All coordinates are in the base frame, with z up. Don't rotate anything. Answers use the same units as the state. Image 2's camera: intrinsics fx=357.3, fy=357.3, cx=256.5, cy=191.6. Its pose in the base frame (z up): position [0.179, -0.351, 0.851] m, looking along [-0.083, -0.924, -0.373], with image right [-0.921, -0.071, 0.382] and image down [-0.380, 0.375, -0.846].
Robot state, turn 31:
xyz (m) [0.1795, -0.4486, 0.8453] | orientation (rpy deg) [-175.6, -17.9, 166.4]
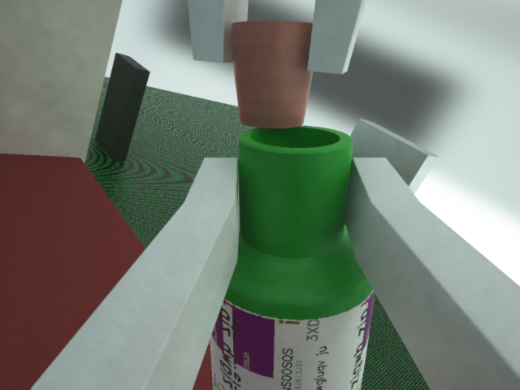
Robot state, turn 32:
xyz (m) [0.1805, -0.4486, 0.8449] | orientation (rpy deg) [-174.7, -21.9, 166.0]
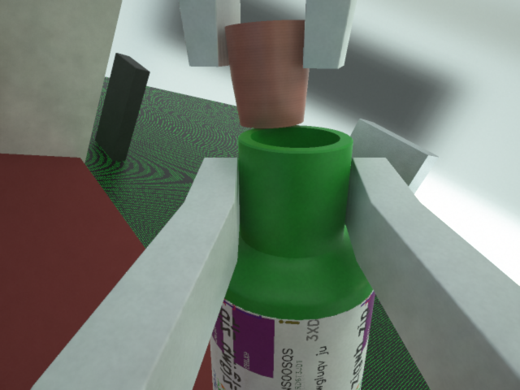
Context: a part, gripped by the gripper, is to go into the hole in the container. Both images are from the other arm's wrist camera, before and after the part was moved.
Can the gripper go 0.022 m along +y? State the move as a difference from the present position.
[0.0000, 0.0220, 0.0000]
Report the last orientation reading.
[-174.7, -21.9, 166.0]
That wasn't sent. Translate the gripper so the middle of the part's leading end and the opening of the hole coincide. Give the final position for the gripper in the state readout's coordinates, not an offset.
[0.1748, -0.4354, 0.8465]
